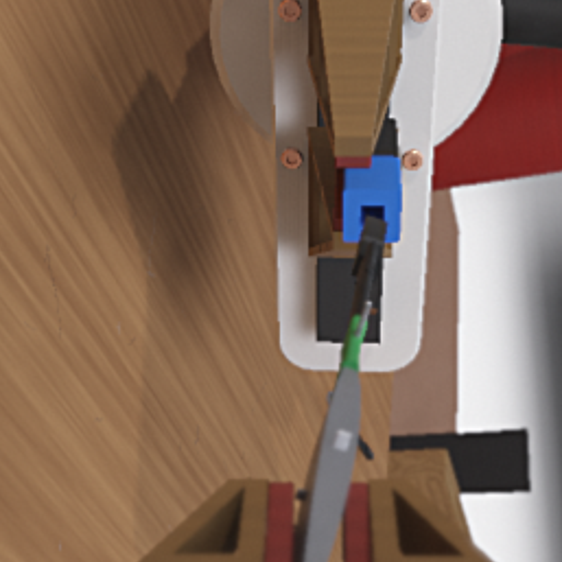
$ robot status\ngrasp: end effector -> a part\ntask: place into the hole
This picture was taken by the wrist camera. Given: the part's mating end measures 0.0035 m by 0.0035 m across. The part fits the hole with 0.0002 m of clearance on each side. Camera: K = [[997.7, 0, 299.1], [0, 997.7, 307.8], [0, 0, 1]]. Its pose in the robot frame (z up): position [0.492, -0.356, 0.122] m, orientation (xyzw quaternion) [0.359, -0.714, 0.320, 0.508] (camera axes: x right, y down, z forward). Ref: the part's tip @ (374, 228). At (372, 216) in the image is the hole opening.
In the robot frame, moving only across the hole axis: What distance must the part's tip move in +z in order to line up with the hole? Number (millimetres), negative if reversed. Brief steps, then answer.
Move right ≈ -0.2 mm, along [-0.17, -0.14, 0.98]
Move away from the camera ≈ 2.4 mm, along [-0.99, 0.02, -0.17]
z: -0.2 × 0.98 + 2.4 × -0.17 = -0.6 mm
Answer: -0.6

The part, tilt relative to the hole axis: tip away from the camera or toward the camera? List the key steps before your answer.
Tip at (374, 228)
50 mm back along its center line: (344, 388)
If it were straight, that would be at (379, 425)
The difference has a component of 34.9 px toward the camera
At about 7.1 px/mm, that's 34.9 / 7.1 = 4.9 mm
Its back end leans asin(4.9 / 50) = 6° that way, so its tip points away from the camera
Answer: away

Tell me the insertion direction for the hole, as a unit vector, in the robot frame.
[0.00, -0.99, -0.14]

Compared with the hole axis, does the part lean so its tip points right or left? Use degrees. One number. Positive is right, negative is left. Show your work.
Tip at (374, 228)
50 mm back along its center line: (344, 388)
If it were straight, that would be at (379, 425)
The difference has a component of 33.9 px left
At about 8.84 px/mm, that's 33.9 / 8.84 = 3.8 mm
Its back end leans asin(3.8 / 50) = 4° that way, so its tip points right
Answer: 4

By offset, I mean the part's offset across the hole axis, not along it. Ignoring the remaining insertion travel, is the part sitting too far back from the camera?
No.

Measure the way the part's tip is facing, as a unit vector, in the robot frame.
[-0.11, -0.99, -0.08]

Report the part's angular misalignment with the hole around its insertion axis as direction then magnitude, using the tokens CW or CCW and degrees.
CW 16
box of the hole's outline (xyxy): [359, 205, 384, 227]
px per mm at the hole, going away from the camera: 5.4
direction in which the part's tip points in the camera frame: [0.13, -0.43, 0.89]
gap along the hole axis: 9.3 mm
